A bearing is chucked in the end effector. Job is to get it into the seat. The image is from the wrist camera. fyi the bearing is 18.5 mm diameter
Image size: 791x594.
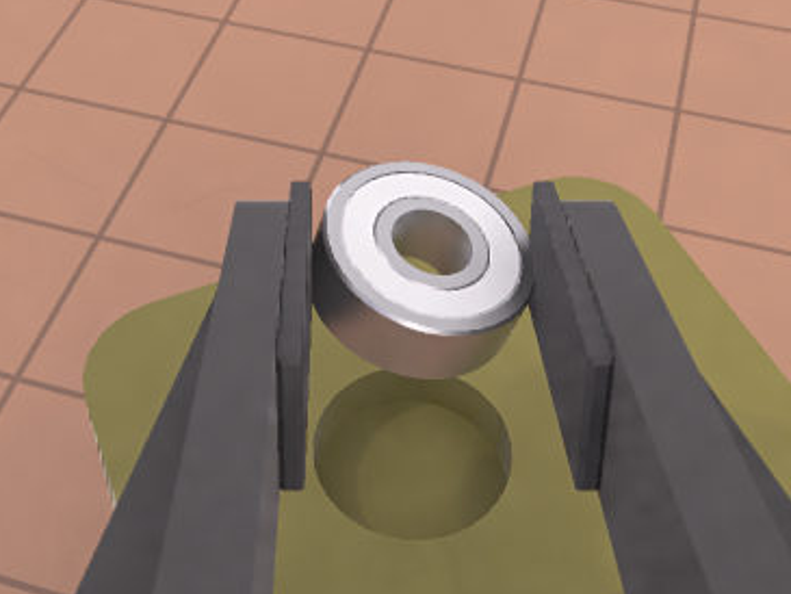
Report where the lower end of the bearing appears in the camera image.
[410, 288]
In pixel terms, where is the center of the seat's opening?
[412, 448]
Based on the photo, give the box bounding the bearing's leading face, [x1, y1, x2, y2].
[305, 206, 512, 378]
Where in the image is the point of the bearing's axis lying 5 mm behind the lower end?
[427, 251]
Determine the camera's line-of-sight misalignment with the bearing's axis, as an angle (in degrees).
42
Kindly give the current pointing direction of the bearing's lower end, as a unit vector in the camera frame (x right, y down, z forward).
[-0.25, 0.67, 0.70]
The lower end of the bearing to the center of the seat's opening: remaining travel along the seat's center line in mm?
22.5 mm
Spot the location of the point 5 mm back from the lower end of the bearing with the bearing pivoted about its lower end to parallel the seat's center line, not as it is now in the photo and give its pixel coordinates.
[412, 250]
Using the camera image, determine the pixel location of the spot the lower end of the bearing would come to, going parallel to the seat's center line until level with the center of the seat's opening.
[401, 432]
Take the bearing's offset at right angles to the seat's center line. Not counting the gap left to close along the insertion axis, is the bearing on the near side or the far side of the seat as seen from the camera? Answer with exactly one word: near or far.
far
